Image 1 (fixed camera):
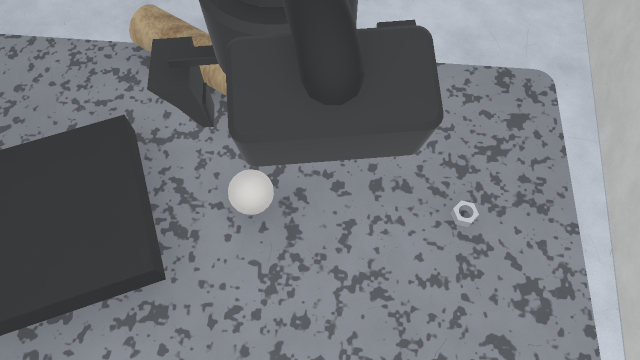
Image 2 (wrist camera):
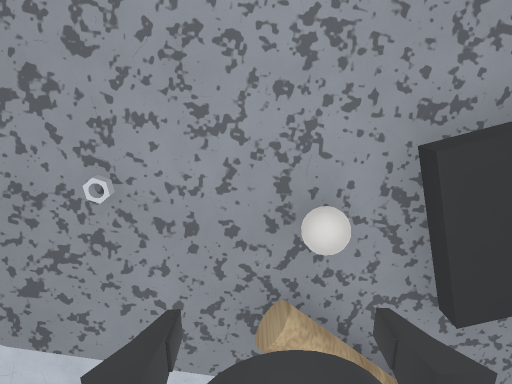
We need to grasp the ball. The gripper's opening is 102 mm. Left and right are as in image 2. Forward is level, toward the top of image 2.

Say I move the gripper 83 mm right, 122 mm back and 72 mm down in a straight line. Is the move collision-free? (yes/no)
no
